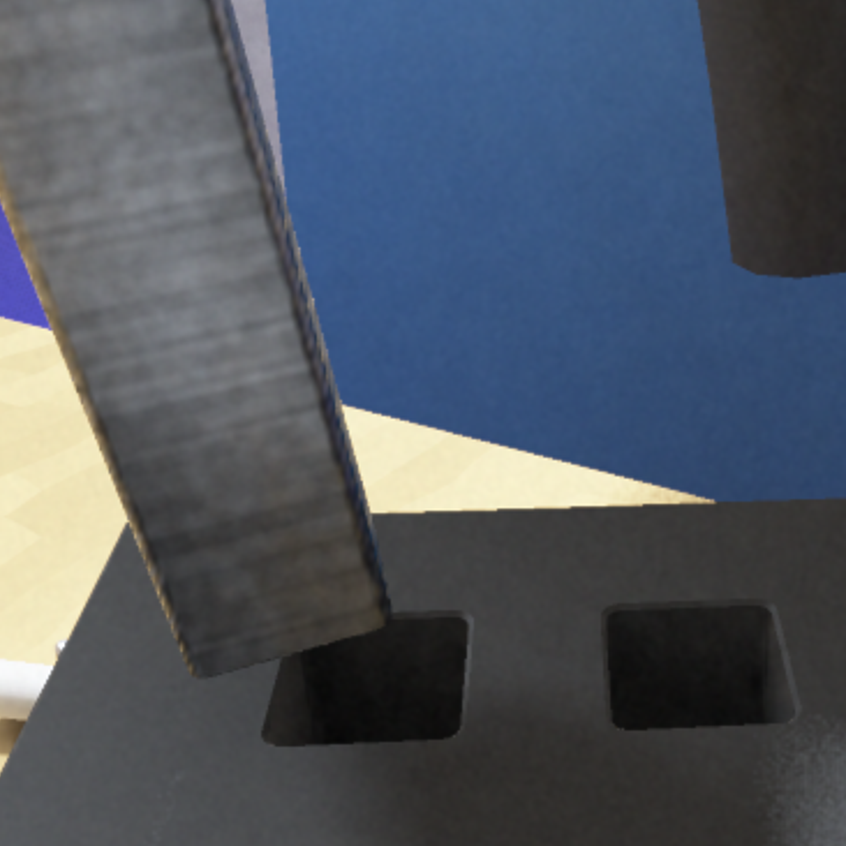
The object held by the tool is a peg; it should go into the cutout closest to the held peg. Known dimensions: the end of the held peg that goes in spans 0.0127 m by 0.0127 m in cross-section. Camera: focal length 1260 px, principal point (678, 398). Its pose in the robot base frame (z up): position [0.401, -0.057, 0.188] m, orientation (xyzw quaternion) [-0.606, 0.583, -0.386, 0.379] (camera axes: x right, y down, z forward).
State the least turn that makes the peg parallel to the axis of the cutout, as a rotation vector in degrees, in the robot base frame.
[6, 2, 1]
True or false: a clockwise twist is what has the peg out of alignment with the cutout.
False
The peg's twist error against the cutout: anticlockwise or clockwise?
The twist error is anticlockwise.
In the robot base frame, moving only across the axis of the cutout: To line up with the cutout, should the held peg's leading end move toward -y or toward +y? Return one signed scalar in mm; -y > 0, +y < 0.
+4.1
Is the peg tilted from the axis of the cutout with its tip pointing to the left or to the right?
Right
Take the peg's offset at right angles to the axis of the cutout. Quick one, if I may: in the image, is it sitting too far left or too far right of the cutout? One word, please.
left
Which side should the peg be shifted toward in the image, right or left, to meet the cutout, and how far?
Right, 4.8 mm
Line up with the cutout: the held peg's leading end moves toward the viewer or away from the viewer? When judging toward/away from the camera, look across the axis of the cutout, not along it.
Away
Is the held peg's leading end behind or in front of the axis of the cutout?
In front
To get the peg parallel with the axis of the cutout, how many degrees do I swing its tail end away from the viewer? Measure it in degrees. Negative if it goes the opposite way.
0
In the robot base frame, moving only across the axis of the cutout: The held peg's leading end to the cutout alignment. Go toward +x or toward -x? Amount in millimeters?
+x, 2.8 mm
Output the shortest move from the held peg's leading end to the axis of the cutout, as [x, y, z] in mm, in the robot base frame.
[2.8, -4.1, 0.2]
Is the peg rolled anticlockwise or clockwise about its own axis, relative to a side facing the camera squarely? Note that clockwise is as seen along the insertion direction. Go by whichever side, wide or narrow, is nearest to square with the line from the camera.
Clockwise
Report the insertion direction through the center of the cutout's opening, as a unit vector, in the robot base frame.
[0.09, 0.00, -1.00]
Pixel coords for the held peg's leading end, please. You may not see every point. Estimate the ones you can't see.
(289, 597)
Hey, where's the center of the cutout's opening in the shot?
(373, 673)
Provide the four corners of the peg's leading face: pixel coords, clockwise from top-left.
(200, 570), (366, 526), (386, 627), (201, 680)
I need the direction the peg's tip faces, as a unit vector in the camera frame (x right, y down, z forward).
[0.09, 0.85, 0.53]
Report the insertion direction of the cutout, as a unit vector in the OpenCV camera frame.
[-0.02, 0.87, 0.49]
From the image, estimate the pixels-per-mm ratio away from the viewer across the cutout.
9.2
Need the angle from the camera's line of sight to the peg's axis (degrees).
53°
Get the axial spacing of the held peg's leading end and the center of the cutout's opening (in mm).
9.0 mm
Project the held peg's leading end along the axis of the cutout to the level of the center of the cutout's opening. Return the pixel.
(306, 698)
